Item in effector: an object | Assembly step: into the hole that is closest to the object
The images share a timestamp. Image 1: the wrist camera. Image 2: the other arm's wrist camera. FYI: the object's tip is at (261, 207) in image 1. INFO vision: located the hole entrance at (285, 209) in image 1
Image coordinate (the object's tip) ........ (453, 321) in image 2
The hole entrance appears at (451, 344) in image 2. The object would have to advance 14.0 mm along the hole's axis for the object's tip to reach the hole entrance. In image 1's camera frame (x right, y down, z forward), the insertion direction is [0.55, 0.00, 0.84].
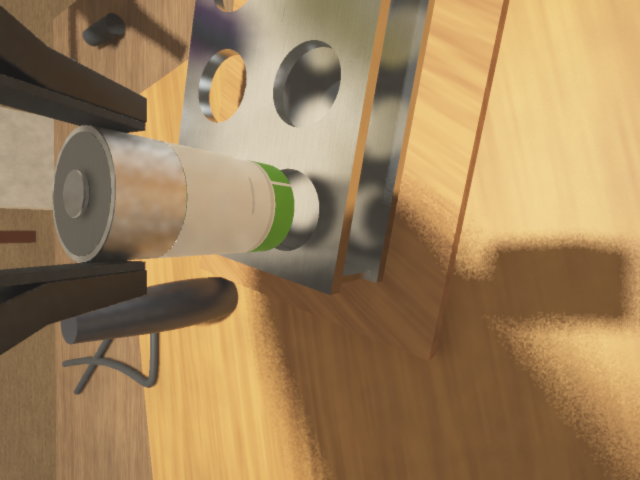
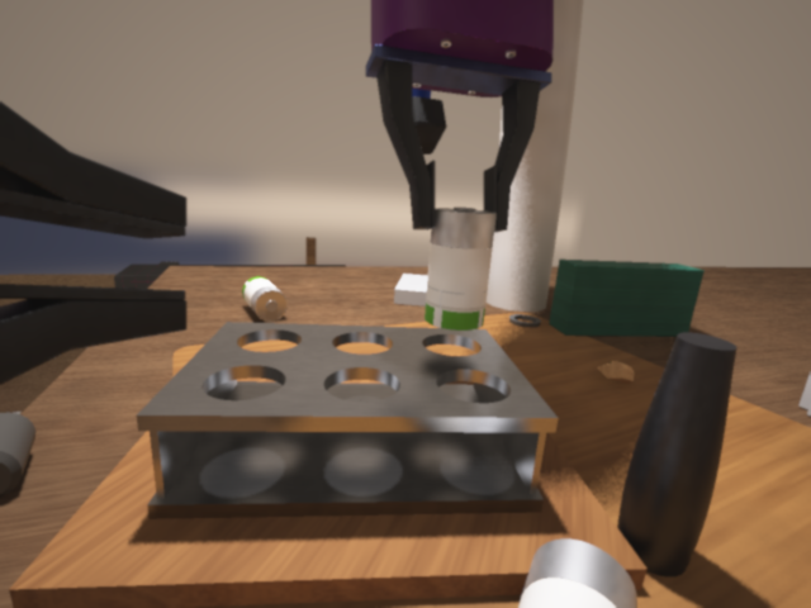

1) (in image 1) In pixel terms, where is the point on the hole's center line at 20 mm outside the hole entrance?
(249, 207)

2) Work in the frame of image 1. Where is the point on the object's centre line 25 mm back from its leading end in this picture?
(206, 203)

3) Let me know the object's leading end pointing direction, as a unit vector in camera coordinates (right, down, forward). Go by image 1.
[0.55, 0.00, 0.84]

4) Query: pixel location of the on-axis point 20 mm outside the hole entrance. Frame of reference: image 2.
(455, 310)

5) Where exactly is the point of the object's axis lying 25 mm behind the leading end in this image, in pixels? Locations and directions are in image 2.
(458, 277)

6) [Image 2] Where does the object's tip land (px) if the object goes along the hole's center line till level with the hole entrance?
(451, 344)

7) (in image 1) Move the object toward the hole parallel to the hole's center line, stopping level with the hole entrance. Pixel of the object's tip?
(285, 209)
